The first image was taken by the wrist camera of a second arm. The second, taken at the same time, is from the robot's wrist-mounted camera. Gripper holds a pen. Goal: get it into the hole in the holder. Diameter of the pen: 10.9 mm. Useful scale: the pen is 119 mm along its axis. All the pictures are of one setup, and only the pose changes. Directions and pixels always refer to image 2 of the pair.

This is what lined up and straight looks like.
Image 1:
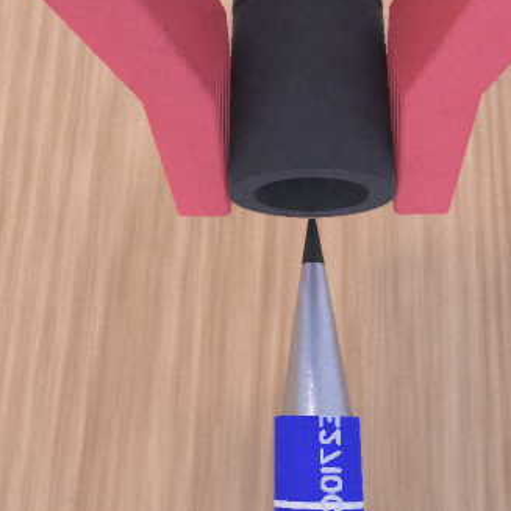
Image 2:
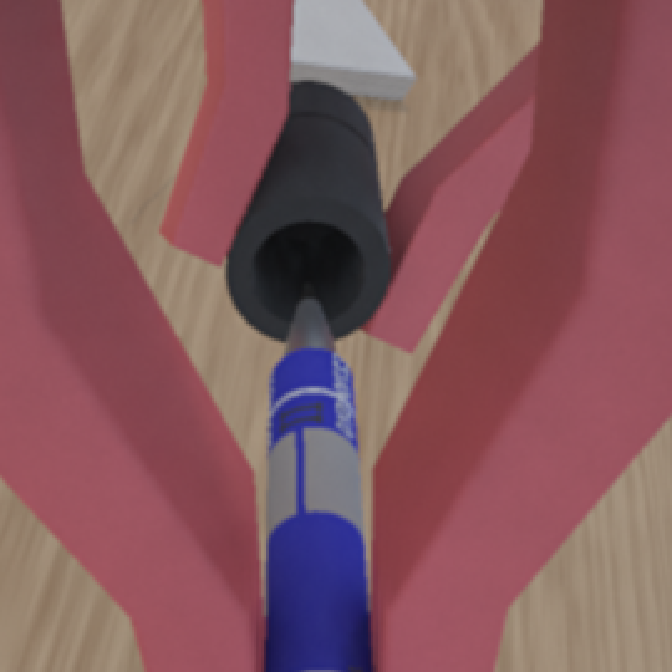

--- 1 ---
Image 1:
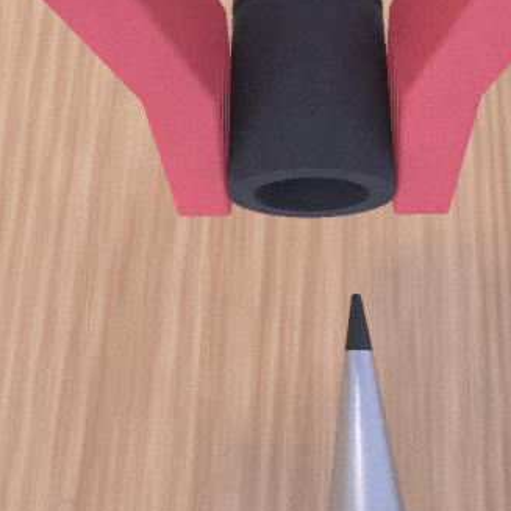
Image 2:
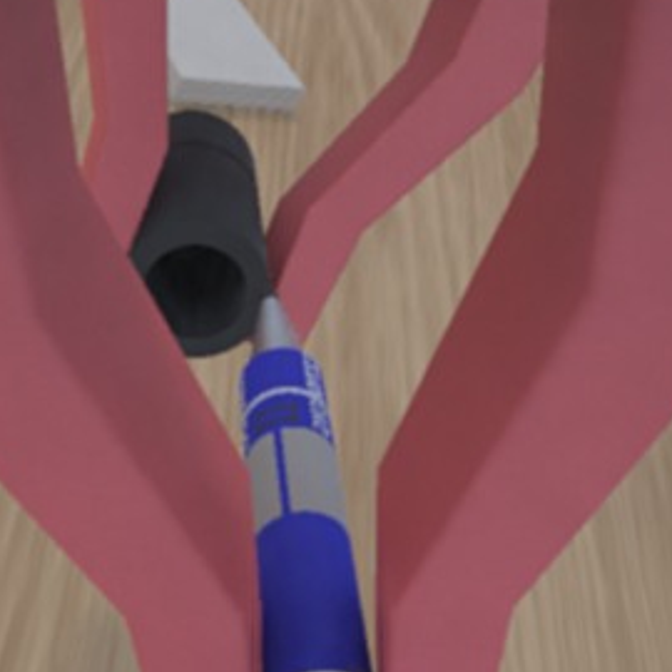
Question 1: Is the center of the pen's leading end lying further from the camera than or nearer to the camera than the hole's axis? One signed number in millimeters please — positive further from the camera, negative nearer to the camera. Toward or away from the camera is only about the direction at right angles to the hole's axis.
-9.2

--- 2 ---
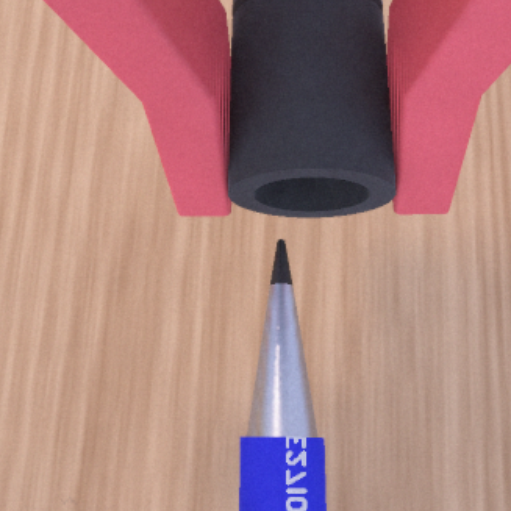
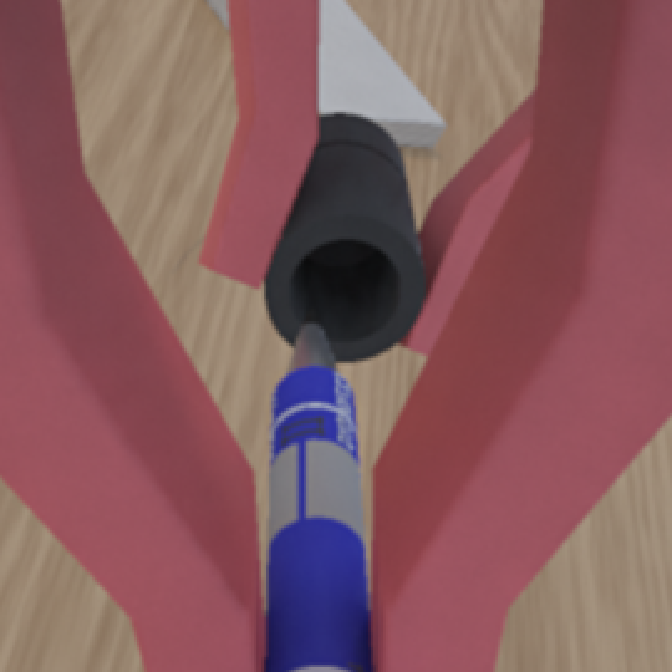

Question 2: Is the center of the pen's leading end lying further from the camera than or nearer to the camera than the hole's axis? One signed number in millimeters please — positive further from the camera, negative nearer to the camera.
0.1

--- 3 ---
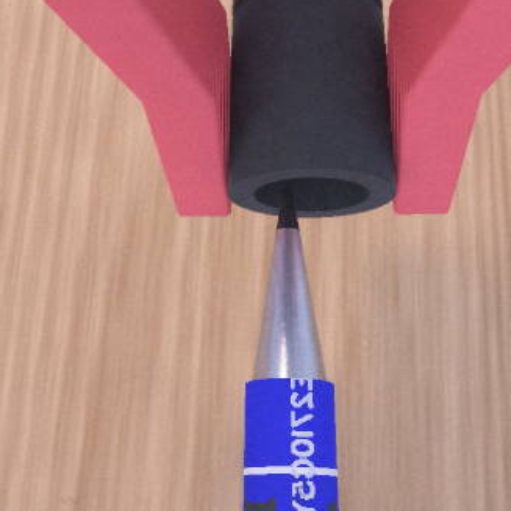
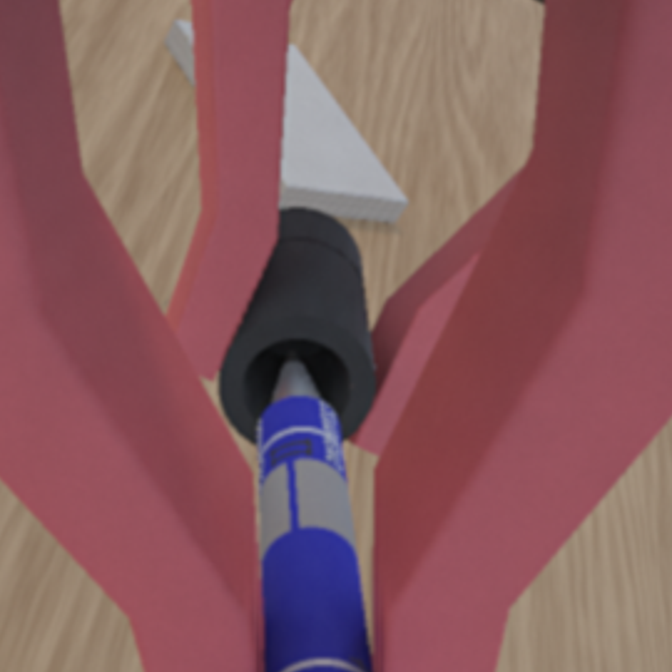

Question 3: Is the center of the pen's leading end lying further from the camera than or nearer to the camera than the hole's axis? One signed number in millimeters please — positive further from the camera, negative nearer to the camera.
-5.9
